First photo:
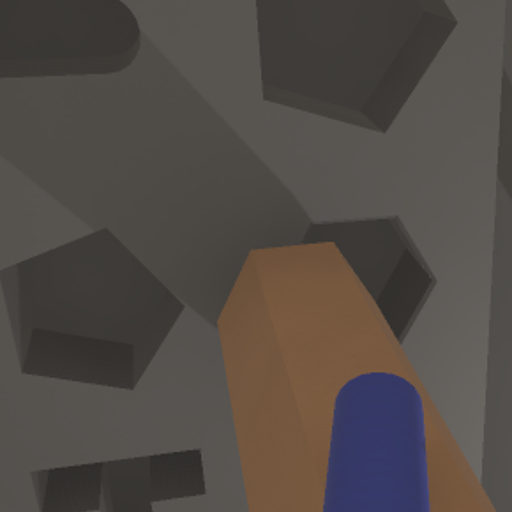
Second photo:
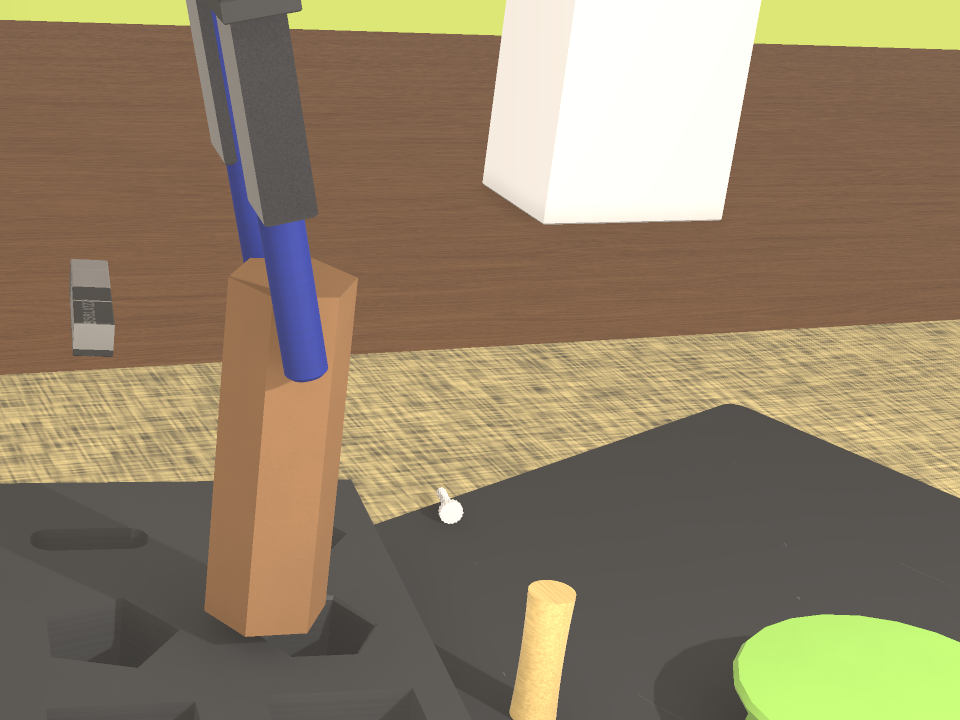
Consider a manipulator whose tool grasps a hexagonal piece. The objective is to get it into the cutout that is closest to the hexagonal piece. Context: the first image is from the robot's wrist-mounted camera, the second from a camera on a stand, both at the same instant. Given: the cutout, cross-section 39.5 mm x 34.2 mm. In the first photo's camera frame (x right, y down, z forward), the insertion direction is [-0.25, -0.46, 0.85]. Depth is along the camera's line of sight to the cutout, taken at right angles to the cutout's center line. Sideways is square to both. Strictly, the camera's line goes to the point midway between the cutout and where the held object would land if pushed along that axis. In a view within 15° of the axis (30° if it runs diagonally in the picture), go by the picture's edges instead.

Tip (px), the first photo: (297, 311)
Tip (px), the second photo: (265, 607)
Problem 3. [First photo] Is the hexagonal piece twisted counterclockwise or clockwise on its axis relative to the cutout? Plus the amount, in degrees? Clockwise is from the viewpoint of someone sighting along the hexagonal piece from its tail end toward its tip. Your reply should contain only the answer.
1 degree counterclockwise
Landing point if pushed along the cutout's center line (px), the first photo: (293, 299)
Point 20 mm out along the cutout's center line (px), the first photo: (375, 321)
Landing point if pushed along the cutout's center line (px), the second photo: (263, 628)
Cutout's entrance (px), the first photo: (356, 289)
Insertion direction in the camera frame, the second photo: [-0.13, 0.93, 0.36]
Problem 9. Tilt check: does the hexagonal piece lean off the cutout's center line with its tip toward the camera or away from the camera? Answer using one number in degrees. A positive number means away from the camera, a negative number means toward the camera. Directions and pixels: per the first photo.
0
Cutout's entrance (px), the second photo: (313, 625)
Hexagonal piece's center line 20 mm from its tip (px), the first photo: (311, 347)
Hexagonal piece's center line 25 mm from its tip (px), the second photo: (271, 535)
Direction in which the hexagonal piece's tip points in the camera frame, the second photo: [-0.12, 0.92, 0.36]
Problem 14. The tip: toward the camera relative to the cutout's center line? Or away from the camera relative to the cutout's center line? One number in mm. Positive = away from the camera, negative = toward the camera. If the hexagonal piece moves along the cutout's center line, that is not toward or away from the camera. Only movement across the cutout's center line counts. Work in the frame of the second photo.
-5
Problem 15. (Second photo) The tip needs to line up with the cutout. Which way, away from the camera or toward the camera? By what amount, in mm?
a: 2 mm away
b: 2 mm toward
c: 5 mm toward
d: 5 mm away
d
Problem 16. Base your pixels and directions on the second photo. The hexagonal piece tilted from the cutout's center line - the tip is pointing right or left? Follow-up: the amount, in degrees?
0 degrees
